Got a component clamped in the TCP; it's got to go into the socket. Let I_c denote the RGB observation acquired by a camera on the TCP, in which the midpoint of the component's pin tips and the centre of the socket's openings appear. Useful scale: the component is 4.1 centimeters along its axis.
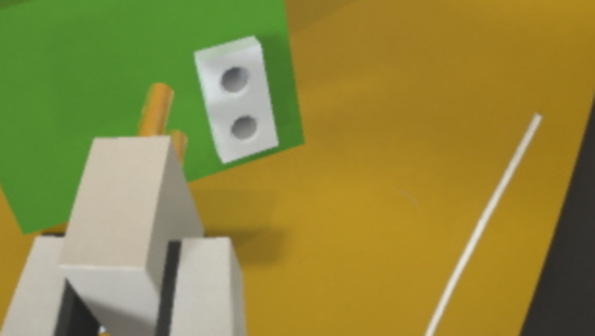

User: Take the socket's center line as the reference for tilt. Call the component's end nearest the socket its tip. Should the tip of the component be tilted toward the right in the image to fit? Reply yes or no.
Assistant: no
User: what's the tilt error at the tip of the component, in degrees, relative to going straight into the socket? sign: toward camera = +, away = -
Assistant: +7.6°
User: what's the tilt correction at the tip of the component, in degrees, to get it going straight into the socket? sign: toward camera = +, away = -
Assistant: -7.6°
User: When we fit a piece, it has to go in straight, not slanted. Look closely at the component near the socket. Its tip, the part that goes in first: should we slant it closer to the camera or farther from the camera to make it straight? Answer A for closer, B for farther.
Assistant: B
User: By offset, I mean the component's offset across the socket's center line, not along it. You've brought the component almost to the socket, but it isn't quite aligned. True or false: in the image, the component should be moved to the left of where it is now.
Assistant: False
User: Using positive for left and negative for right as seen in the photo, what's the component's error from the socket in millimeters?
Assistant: +13.9 mm
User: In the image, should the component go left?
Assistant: No
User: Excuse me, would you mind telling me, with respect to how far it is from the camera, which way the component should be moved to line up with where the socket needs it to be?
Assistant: Farther from the camera
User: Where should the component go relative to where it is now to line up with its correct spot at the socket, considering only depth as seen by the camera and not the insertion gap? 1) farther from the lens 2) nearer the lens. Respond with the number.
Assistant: 1
